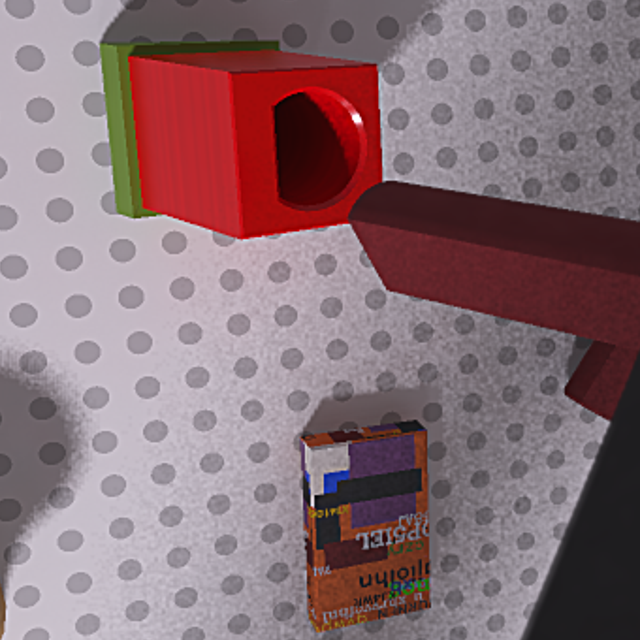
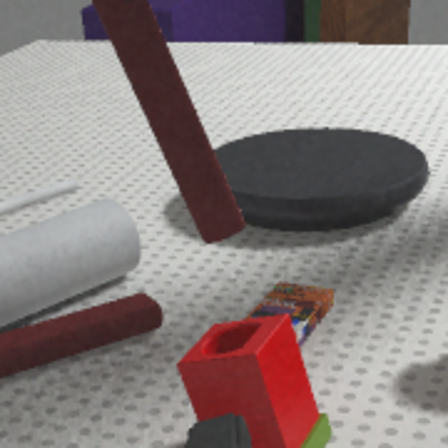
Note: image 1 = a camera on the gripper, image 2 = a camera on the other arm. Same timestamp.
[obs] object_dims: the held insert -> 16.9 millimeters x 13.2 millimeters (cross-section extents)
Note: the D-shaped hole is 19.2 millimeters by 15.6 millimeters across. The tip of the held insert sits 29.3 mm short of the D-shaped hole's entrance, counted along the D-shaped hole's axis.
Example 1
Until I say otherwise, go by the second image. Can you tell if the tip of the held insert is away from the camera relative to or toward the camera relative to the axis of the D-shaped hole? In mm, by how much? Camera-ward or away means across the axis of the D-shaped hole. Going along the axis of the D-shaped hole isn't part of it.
Away, 5.3 mm
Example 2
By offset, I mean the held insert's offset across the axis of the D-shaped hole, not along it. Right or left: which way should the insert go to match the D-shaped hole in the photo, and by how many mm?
Left, 9.2 mm
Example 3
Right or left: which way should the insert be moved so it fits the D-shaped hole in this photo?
left
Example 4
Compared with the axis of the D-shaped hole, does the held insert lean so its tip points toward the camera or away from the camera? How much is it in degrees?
Toward, 3°
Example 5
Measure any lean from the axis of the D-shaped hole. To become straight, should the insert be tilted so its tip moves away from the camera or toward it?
It should be tilted so its tip moves away from the camera.
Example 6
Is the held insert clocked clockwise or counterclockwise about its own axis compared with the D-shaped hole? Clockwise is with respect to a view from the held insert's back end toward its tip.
Counterclockwise
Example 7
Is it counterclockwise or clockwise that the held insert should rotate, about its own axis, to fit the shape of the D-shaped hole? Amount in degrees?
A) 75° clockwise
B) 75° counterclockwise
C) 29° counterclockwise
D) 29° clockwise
D
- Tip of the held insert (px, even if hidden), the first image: [385, 235]
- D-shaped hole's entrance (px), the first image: [312, 149]
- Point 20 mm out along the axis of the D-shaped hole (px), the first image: [378, 164]
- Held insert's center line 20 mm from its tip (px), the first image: [478, 254]
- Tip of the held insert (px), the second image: [230, 231]
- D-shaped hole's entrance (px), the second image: [232, 338]
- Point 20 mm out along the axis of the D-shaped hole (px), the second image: [212, 276]
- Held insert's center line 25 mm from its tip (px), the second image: [193, 148]
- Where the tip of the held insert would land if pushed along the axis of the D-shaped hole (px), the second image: [259, 322]
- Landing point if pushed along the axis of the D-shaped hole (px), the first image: [286, 207]
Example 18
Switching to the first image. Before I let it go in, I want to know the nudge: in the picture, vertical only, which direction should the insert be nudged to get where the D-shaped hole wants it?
Up
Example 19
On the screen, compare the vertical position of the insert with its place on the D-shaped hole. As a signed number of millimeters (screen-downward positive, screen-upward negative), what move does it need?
-10.4 mm
